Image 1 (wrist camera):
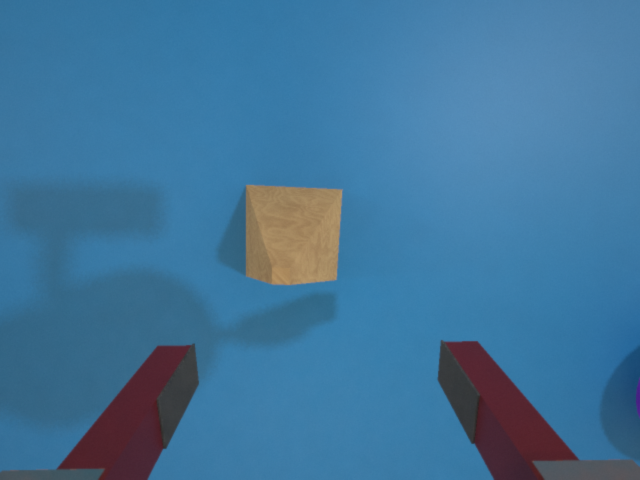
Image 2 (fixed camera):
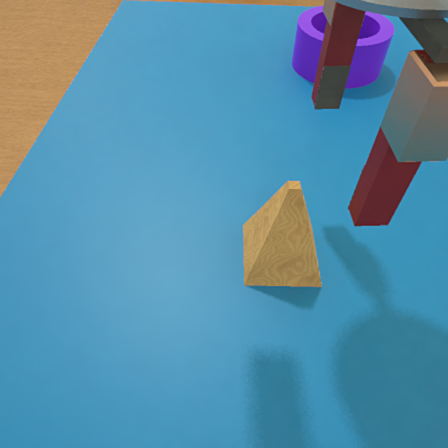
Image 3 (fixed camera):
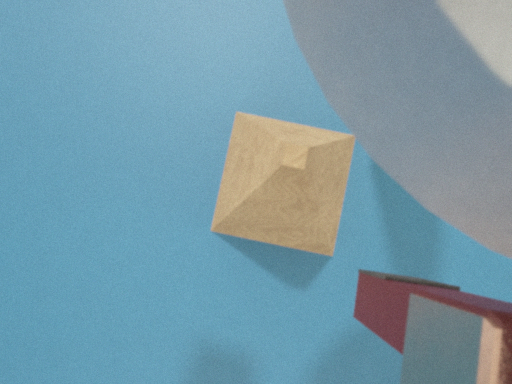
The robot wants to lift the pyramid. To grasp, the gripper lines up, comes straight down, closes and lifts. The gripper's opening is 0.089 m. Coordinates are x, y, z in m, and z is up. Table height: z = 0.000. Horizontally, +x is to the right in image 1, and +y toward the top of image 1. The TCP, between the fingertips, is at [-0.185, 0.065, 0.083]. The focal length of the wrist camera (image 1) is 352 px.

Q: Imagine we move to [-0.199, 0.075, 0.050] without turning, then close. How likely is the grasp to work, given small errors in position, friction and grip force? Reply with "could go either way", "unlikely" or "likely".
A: could go either way
